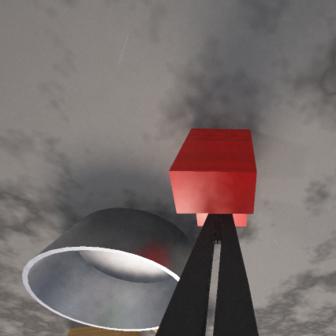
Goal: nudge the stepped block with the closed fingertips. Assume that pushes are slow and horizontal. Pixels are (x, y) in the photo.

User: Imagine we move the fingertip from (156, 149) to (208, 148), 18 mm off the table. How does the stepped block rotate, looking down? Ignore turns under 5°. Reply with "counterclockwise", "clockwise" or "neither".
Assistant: clockwise
